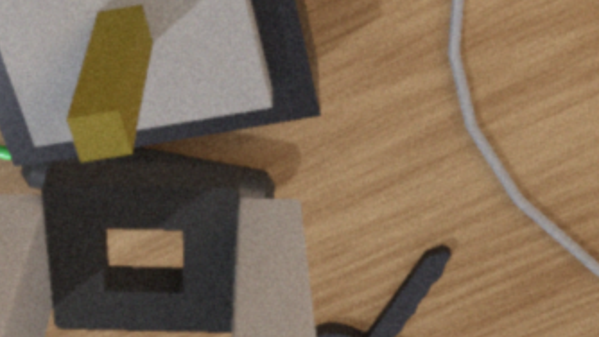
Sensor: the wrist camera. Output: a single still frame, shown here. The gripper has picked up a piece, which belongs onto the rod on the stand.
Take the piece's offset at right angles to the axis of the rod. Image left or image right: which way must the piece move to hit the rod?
Image left
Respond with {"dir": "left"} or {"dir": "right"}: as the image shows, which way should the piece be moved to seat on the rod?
{"dir": "left"}
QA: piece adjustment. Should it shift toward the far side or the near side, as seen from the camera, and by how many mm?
Far side, 4 mm
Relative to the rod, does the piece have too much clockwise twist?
Yes.
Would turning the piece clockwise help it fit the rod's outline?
No.
